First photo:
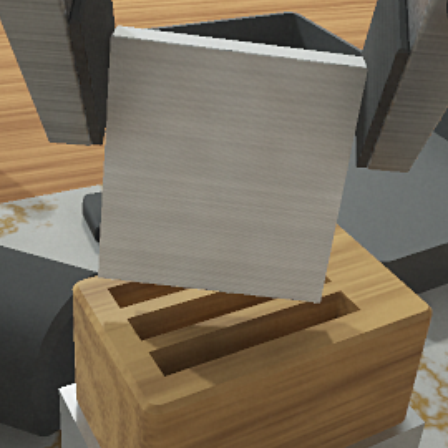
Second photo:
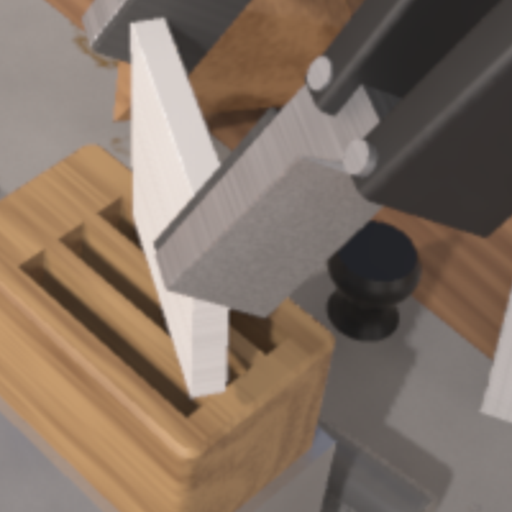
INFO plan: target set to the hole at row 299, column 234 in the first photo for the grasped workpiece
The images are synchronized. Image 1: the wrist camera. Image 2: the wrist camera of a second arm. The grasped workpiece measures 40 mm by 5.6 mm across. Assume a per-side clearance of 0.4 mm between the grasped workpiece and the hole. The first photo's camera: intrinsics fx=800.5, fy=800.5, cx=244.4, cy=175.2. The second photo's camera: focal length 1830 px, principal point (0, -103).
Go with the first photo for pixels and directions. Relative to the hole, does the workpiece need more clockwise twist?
No.
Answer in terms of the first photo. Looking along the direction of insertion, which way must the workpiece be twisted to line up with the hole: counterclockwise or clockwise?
counterclockwise
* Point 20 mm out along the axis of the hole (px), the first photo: (242, 210)
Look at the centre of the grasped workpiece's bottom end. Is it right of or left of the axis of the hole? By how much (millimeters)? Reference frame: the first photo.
4.7 mm left
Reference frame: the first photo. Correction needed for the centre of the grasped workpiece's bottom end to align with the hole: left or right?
Right
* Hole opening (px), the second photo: (152, 300)
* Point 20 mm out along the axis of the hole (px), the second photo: (161, 222)
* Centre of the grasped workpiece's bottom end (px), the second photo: (176, 299)
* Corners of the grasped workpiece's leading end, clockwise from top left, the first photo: (103, 261), (317, 286), (320, 303), (97, 278)
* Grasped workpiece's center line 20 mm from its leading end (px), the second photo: (177, 216)
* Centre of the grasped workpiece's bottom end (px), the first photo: (210, 282)
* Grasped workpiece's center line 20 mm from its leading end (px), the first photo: (222, 185)
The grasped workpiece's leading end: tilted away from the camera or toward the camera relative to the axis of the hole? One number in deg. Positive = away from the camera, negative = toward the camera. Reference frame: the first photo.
-4
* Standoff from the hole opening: 5.6 mm
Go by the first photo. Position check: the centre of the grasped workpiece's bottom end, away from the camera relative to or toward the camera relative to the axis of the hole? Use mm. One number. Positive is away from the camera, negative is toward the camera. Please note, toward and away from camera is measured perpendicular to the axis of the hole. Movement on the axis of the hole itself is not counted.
-2.7
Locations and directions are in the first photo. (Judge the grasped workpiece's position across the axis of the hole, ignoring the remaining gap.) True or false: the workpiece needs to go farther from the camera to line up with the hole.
True
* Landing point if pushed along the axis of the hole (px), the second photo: (174, 320)
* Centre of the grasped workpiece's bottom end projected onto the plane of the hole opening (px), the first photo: (208, 306)
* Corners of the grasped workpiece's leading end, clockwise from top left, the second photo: (133, 215), (164, 210), (225, 392), (191, 398)
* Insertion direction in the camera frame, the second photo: [-0.02, 0.78, 0.63]
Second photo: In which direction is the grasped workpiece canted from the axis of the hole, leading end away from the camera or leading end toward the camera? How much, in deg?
1° toward
